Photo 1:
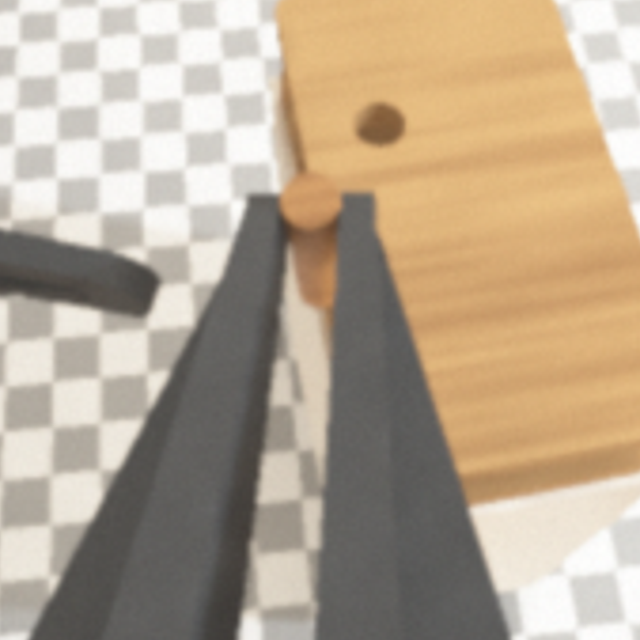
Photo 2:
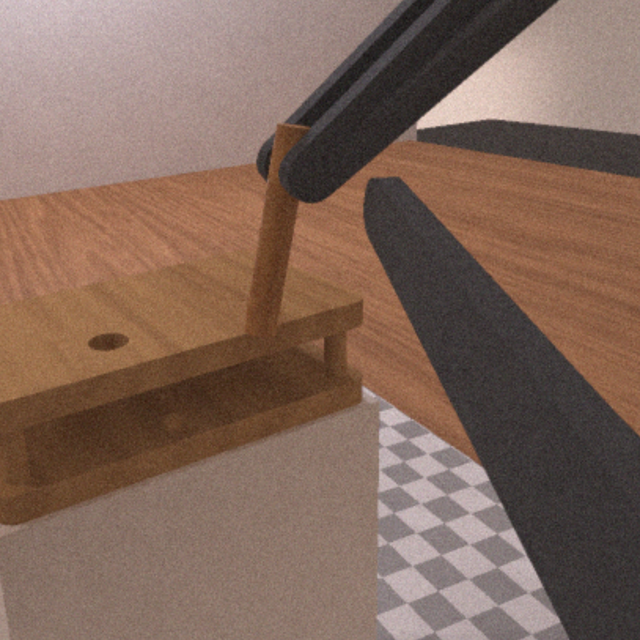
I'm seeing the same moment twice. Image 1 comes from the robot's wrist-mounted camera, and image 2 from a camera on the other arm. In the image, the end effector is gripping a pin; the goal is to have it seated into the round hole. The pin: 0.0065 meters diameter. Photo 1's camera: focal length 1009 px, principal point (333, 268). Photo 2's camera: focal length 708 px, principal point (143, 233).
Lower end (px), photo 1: (319, 287)
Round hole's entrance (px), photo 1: (379, 124)
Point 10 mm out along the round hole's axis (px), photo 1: (383, 87)
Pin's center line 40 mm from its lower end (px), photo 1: (310, 202)
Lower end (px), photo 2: (259, 331)
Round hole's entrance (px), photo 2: (108, 341)
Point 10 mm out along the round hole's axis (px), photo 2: (103, 295)
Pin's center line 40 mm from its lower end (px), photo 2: (293, 130)
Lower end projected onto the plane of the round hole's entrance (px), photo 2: (259, 334)
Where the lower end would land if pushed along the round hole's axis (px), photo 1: (319, 289)
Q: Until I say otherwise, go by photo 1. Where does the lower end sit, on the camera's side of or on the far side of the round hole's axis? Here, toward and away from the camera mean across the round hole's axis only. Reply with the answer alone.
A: Camera's side
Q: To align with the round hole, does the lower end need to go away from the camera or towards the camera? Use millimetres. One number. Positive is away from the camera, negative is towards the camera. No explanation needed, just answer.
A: 30
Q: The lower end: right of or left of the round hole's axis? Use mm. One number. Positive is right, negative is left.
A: -8
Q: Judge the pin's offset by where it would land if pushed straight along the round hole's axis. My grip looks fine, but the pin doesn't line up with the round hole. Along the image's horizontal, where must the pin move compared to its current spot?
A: To the right of it.
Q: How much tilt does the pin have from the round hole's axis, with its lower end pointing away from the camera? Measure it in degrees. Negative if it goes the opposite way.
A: 11
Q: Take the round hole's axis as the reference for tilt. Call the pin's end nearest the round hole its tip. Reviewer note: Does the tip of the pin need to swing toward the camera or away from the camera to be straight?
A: The tip needs to swing 11° toward the camera.
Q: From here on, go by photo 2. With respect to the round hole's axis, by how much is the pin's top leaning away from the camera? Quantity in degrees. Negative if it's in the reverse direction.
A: 2
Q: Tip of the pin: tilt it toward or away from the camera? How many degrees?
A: Away, 2°
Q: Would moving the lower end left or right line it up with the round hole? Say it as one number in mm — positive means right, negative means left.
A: -31
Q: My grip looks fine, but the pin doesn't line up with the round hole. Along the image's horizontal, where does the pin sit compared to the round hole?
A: To the right of it.
